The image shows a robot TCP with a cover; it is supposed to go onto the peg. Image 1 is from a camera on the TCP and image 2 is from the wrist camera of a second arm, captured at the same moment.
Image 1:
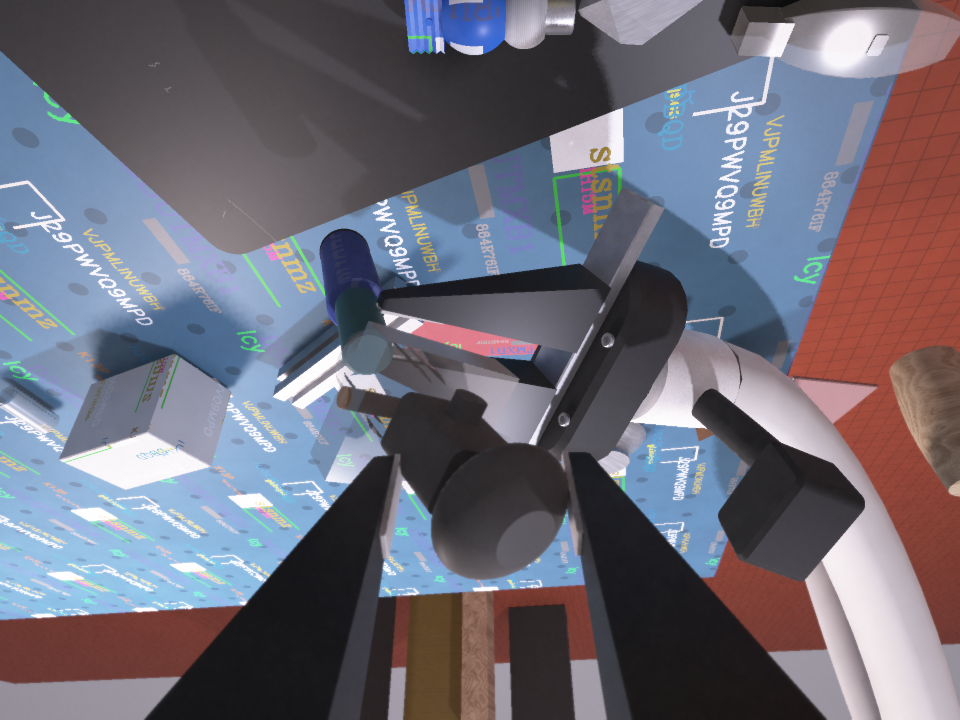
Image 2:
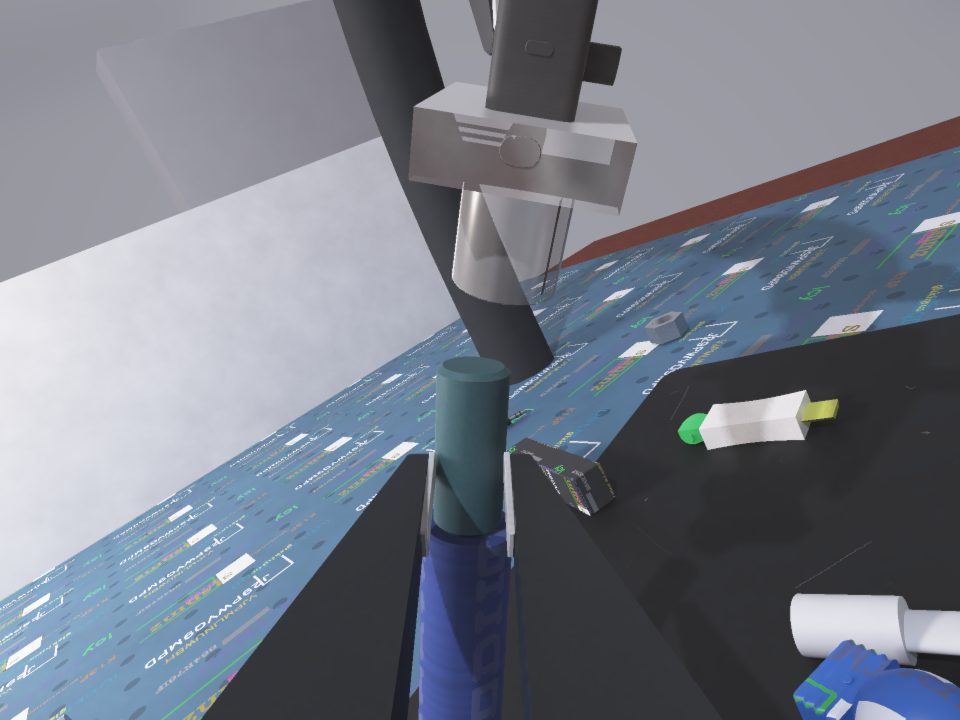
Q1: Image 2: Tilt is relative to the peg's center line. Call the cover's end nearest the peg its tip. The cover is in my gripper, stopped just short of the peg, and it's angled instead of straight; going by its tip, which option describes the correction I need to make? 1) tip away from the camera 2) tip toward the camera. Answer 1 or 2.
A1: 2
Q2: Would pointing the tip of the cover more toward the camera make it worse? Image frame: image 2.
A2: No
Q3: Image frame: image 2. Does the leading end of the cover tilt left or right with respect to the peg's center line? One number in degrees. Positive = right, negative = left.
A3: -5.7
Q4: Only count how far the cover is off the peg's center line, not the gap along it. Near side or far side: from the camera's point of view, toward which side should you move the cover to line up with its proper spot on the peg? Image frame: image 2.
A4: Near side
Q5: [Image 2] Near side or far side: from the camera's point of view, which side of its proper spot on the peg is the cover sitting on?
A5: Far side
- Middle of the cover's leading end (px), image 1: (373, 363)
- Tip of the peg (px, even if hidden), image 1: (368, 354)
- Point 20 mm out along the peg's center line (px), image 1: (376, 391)
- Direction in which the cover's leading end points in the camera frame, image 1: [-0.50, -0.42, 0.75]
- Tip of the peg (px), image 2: (473, 365)
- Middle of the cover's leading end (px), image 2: (503, 283)
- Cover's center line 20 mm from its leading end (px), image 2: (521, 175)
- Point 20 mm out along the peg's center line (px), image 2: (477, 258)
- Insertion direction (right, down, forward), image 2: [-0.04, 0.96, 0.28]
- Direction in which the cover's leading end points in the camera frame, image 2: [-0.13, 0.86, 0.50]
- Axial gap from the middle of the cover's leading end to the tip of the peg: 15.5 mm
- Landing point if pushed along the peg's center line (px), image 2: (499, 362)
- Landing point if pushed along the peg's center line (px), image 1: (366, 336)
